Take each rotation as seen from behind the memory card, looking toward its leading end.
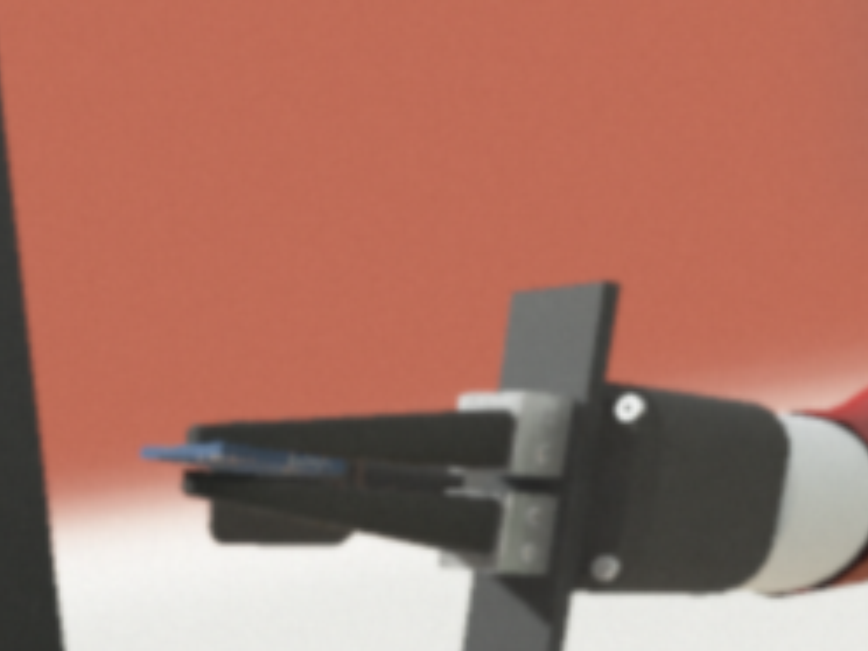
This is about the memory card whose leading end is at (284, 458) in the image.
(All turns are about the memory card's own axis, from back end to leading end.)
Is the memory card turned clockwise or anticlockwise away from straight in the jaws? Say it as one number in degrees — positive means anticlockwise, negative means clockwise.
4.2
